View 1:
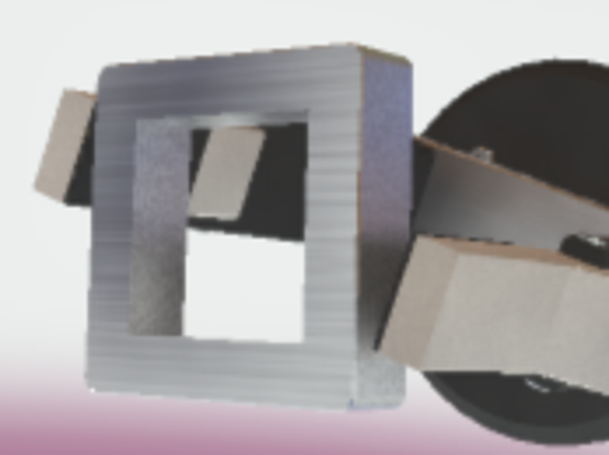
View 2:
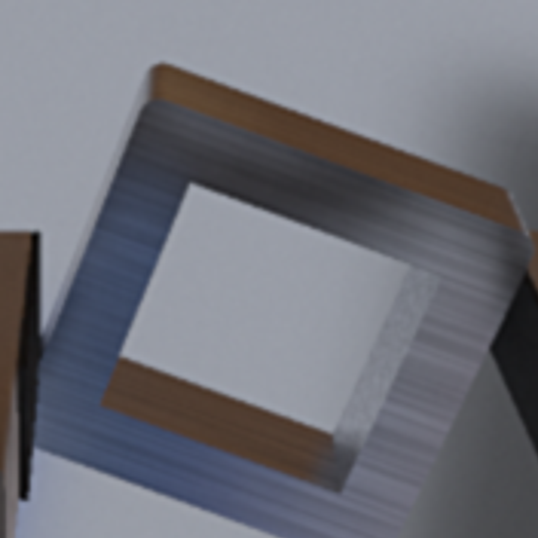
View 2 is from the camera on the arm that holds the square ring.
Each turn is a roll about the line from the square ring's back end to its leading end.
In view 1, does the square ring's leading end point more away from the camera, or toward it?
Toward
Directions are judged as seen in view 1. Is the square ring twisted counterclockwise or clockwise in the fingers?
Counterclockwise
